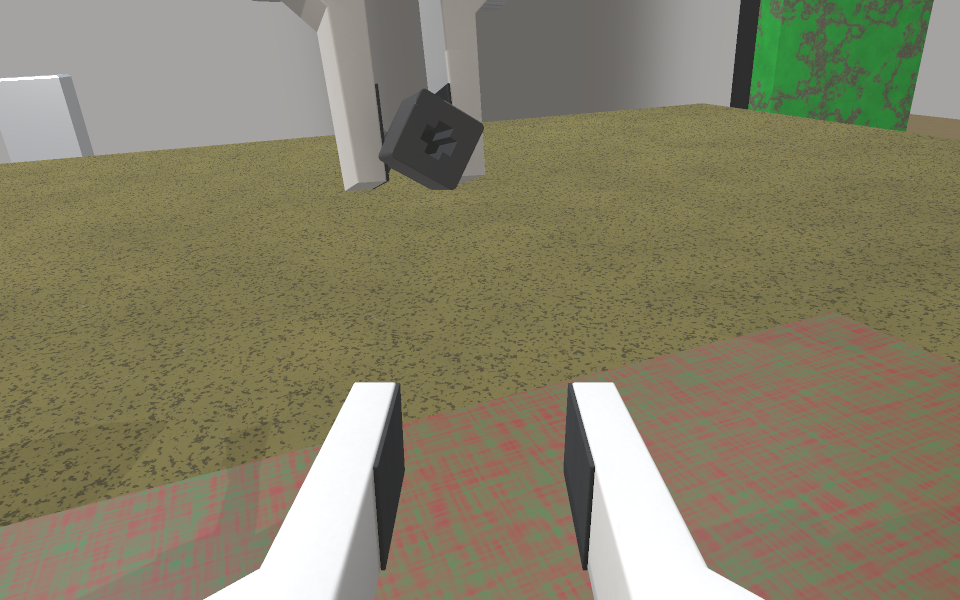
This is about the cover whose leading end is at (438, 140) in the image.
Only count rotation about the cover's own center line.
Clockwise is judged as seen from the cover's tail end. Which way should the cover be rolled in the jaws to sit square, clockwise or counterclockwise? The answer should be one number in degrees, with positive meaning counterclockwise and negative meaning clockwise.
-31.1
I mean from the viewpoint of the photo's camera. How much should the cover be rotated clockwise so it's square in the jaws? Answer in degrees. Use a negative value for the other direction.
-31.1
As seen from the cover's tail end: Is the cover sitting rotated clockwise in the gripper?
No
